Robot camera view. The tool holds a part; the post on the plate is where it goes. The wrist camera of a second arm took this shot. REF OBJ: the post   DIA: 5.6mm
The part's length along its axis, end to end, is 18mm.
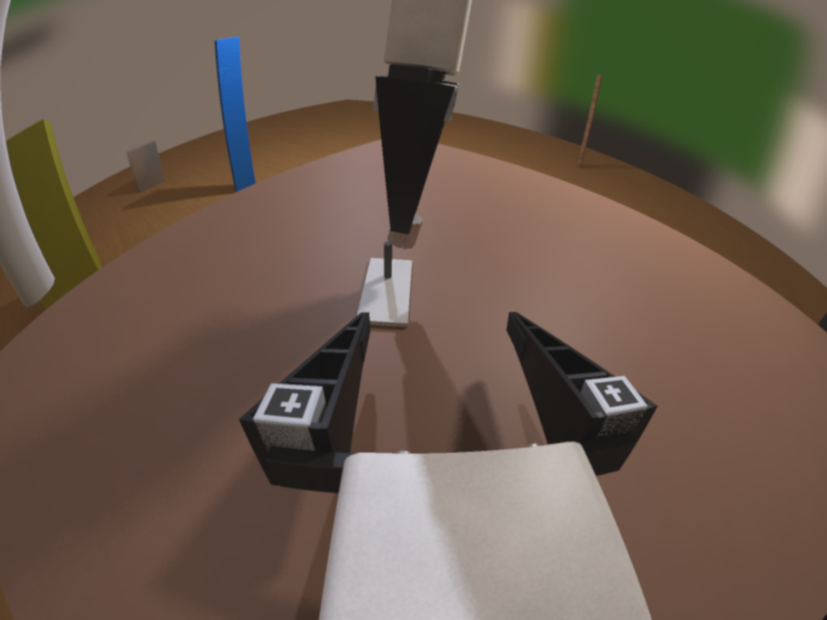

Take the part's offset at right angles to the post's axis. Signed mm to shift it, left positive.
8 mm

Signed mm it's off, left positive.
-8 mm

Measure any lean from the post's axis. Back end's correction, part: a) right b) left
b

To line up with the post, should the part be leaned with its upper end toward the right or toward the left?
Its upper end should be leaned toward the left.

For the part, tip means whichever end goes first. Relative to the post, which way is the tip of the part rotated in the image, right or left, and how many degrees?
Left, 13 degrees
